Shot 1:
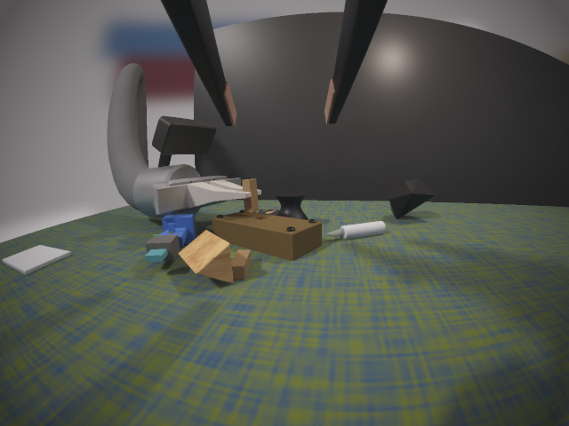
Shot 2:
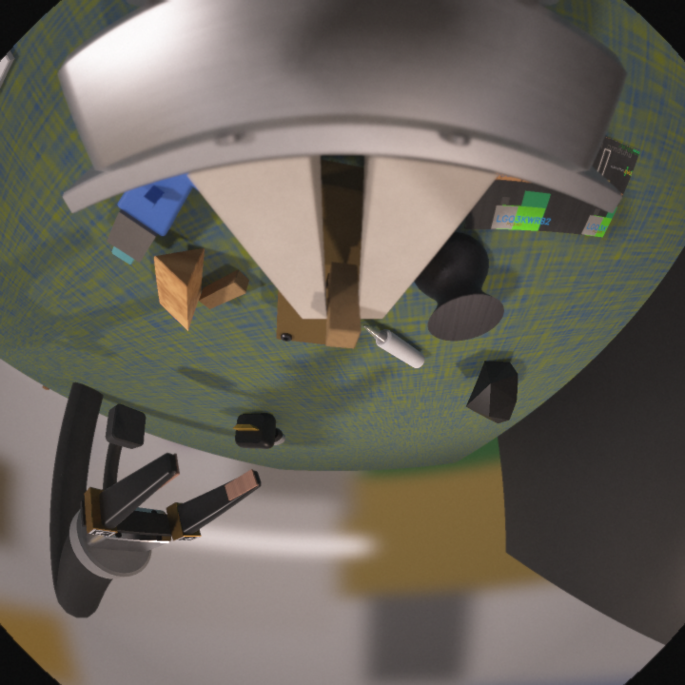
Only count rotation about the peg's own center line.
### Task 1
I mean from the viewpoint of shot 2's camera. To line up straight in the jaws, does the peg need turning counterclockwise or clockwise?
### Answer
Counterclockwise
